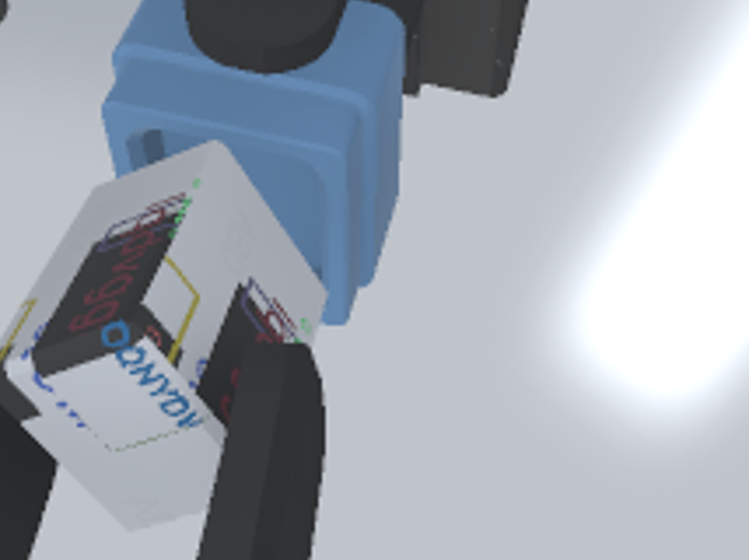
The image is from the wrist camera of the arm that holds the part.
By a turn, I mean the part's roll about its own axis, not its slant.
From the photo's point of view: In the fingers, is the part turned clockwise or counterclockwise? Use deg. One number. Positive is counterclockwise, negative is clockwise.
21

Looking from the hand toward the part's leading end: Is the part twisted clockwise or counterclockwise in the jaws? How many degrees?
21° counterclockwise

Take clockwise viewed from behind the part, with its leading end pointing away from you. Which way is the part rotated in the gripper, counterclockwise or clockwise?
counterclockwise

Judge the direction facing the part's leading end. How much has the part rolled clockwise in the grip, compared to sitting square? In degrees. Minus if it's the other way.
21
